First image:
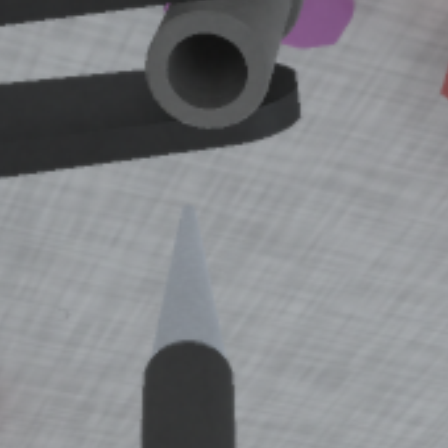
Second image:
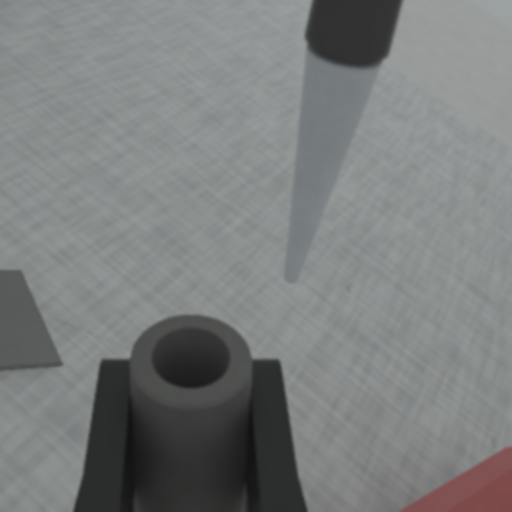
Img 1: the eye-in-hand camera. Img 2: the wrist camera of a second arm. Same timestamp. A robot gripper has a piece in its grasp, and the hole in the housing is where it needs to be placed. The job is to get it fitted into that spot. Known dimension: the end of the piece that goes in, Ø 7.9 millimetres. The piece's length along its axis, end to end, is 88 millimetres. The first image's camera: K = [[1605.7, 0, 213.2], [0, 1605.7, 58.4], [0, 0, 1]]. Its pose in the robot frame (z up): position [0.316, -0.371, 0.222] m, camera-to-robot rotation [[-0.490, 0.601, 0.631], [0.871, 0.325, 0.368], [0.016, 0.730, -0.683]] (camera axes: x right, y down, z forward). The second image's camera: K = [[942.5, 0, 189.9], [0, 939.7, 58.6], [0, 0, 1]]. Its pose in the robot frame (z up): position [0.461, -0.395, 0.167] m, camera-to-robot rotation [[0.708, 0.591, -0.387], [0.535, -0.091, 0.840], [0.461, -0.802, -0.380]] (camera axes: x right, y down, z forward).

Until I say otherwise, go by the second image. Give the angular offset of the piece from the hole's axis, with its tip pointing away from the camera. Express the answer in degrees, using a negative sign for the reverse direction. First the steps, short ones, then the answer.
If it were straight, the piece would be seen about 47° from end-on
It's seen about 56° from end-on
Its back end leans 56 - 47 = 9° away from the camera, so its tip points toward the camera
Answer: -9
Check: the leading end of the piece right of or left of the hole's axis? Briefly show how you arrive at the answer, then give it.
Tip at (290,279), hole at (191,357)
Gap along the axis ≈ 14.4 mm
Pushed straight in, it lands at (283,367)
Its miss has a component of 92.9 px right
Scale that way ≈ 8.21 px/mm
Offset = 92.9 / 8.21 = 11.3 mm
Answer: Right
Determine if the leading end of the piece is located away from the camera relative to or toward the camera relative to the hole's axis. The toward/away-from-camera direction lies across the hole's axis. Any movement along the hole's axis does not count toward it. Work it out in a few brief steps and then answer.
The second image: tip at (290,279), hole at (191,357)
The first image: tip at (188,210), hole at (207,71)
Let g be the gap along the axis, d the offset away from the second image's camera, and s the offset to the right in the second image
s ≈ 11.3 mm
In the second image it looks 8.5 mm out along the axis: 0.67 g + 0.74 d - 0.05 s = 8.5
In the first image it looks 3.7 mm across the axis (right is positive): 0.92 d + 0.38 s = 3.7
Solving: g = 14.2 mm, d = -0.6 mm
Answer: Toward
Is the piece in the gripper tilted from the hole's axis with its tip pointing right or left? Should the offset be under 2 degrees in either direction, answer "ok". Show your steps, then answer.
Tip at (290,279)
30 mm back along its center line: (348,37)
If it were straight, that would be at (308,51)
The difference has a component of 41.9 px right
At about 10.12 px/mm, that's 41.9 / 10.12 = 4.1 mm
Its back end leans asin(4.1 / 30) = 8° that way, so its tip points left
Answer: Left
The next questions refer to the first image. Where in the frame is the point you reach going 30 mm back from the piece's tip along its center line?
(188,383)
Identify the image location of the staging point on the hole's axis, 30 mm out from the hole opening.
(166,177)
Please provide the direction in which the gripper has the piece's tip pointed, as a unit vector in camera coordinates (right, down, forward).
[-0.01, -0.47, 0.88]
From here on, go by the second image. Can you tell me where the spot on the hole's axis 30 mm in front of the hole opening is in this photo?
(192,160)
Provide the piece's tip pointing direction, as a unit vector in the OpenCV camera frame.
[-0.15, 0.91, 0.39]
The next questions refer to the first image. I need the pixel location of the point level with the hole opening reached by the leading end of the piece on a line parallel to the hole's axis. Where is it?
(206,158)
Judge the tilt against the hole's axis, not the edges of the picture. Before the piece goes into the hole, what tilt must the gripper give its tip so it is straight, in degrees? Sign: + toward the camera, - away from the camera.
-5°
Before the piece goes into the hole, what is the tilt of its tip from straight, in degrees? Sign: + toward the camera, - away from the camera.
+5°
